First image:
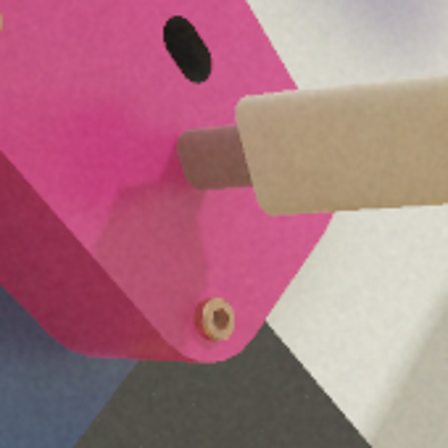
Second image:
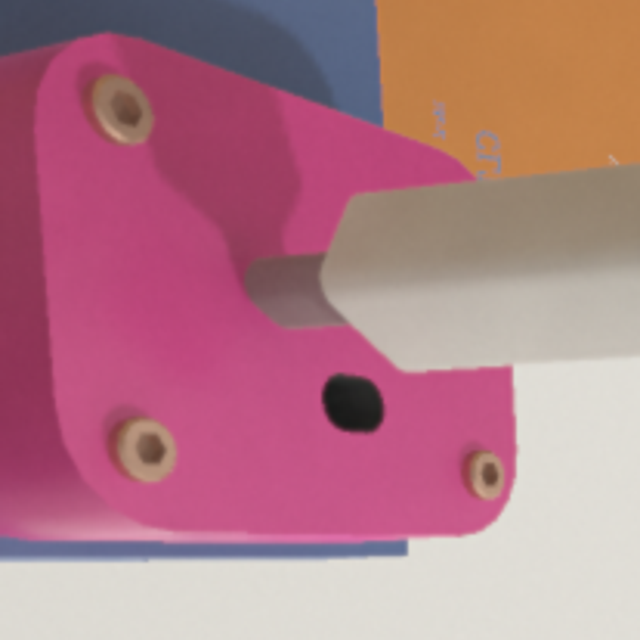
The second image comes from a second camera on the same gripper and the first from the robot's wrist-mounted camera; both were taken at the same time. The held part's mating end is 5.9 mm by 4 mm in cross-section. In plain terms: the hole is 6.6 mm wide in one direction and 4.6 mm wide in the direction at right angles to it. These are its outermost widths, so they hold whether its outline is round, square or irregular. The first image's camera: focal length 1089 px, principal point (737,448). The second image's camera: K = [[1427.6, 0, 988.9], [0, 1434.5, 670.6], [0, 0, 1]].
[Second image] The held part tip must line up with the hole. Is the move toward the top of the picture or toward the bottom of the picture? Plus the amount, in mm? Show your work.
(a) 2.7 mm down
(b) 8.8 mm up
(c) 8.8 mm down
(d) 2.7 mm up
Tip at (274,294), hole at (354,404)
Gap along the axis ≈ 0.3 mm
Pushed straight in, it lands at (271,294)
Its miss has a component of 118.4 px toward the top of the picture
Scale that way ≈ 13.49 px/mm
Offset = 118.4 / 13.49 = 8.8 mm
So: c

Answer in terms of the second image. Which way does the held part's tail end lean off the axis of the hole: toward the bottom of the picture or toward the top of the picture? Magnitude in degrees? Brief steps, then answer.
Tip at (274,294)
30 mm back along its center line: (619,264)
If it were straight, that would be at (609,250)
The difference has a component of 14.8 px toward the bottom of the picture
At about 15.55 px/mm, that's 14.8 / 15.55 = 1.0 mm
Its tail end leans asin(1.0 / 30) = 2° that way, so its tip points toward the top of the picture
So: 2° down

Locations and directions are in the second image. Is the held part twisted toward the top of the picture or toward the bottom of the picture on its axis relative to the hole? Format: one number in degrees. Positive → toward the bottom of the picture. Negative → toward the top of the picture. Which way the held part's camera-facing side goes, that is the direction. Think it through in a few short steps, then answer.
Across its tip, its midline runs from (264,315) to (283,273)
Matched to the hole, that would run from (275,321) to (272,267)
So it's rolled about 29° toward the top of the picture
So: -29

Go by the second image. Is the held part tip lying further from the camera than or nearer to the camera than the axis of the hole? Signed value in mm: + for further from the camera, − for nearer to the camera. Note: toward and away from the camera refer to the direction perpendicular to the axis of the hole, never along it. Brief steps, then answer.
The second image: tip at (274,294), hole at (354,404)
The first image: tip at (195,160), hole at (188,50)
Let g be the gap along the axis, d the offset away from the second image's camera, and s the offset downward in the second image
s ≈ -8.8 mm
In the second image it looks -4.1 mm out along the axis: 0.72 g + 0.7 d + 0.03 s = -4.1
In the first image it looks -1.7 mm out along the axis: 0.73 g - 0.46 d + 0.51 s = -1.7
Solving: g = 0.2 mm, d = -5.7 mm
So: -5.7

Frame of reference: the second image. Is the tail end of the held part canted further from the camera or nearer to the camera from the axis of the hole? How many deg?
2° further

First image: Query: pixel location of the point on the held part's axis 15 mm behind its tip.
(320,149)

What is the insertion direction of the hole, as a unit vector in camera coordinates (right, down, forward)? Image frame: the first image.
[-0.95, -0.06, 0.31]

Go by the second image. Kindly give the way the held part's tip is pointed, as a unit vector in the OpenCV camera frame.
[-0.95, -0.02, 0.32]

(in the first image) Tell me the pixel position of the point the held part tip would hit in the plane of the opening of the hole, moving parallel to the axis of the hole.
(193,160)

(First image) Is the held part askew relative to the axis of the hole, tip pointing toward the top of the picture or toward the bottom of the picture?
down

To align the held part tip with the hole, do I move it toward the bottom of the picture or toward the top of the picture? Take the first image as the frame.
up

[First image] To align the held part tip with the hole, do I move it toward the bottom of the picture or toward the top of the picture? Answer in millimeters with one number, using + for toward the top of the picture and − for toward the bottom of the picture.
10.3
